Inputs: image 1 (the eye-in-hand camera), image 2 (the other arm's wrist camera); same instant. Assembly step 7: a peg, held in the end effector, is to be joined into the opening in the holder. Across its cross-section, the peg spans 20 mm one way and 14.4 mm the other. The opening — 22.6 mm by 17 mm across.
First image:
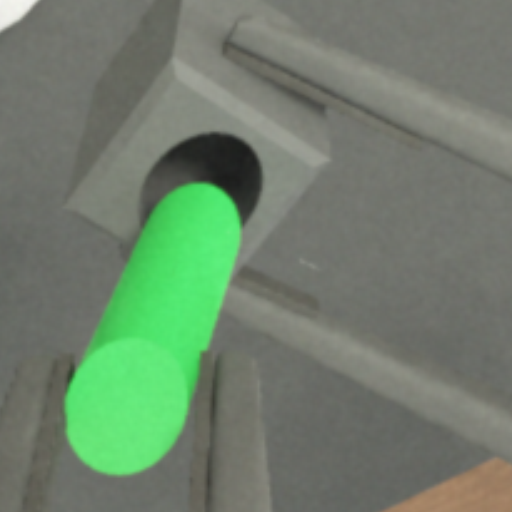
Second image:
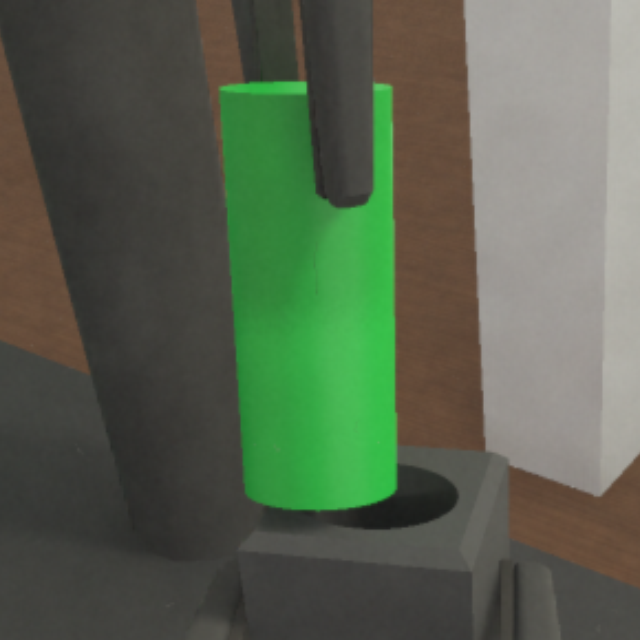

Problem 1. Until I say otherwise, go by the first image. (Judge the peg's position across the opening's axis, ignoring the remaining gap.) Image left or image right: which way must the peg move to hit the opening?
Image right
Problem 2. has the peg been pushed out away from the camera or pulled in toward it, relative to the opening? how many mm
pushed out away from the camera, 7.1 mm
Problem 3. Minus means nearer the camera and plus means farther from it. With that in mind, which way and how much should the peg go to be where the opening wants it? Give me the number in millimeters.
-7.1 mm
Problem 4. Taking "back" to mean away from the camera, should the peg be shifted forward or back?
forward
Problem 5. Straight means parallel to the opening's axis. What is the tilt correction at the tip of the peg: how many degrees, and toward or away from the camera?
4.5° toward the camera
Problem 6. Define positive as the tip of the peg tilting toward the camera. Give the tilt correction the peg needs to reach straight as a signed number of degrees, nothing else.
4.5
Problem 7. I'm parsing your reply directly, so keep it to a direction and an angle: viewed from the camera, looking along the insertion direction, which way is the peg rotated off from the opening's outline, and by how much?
counterclockwise 14.3°
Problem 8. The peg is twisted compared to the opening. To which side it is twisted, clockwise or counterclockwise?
Counterclockwise
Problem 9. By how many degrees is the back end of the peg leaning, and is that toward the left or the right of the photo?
6.6°, toward the left.
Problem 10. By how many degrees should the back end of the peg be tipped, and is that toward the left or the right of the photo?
6.6°, toward the right.
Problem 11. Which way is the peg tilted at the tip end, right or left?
Right
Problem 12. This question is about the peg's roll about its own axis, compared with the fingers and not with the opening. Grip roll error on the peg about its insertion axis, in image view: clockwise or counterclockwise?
clockwise
